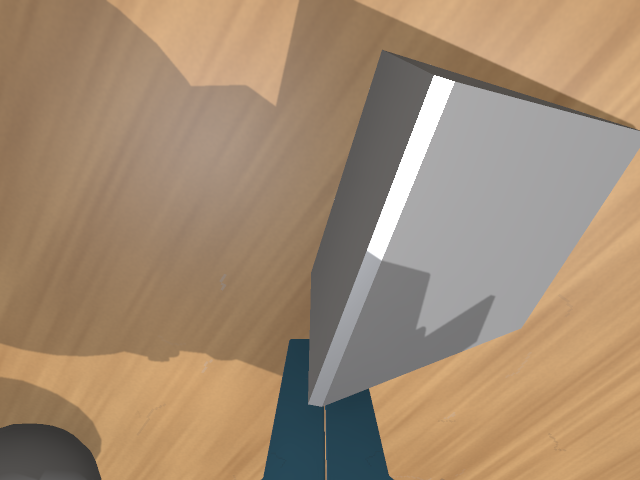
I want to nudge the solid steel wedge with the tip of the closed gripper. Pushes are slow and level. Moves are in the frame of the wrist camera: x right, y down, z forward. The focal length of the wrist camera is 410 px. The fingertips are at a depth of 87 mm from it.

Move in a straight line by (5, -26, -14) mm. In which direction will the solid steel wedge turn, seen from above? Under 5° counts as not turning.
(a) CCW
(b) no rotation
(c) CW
c

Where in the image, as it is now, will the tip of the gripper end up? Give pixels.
(355, 262)

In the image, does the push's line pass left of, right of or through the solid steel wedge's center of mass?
Left of it
